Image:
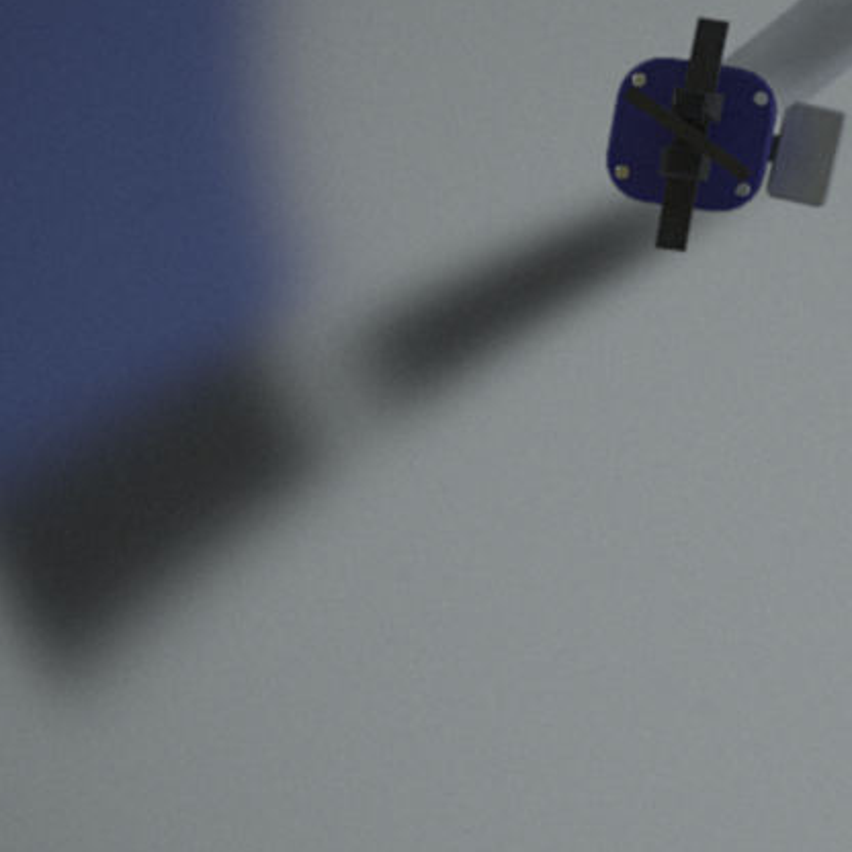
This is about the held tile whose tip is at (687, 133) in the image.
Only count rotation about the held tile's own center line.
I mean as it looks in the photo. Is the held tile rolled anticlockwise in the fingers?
No
